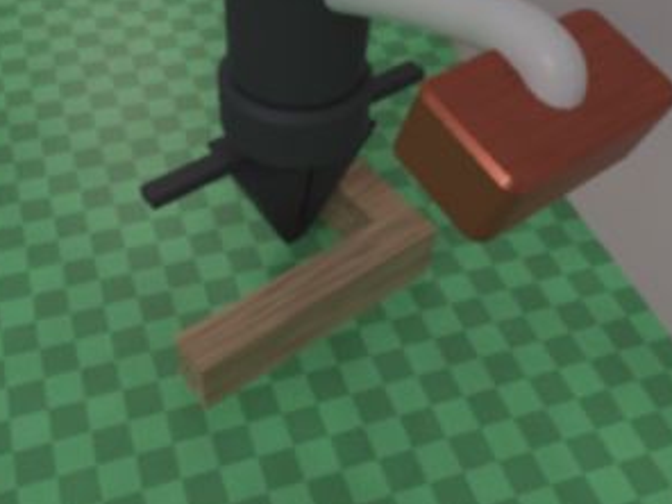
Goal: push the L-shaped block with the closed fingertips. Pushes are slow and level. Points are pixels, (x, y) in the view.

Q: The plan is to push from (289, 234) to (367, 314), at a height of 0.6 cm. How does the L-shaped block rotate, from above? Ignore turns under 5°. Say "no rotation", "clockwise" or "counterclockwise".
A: no rotation
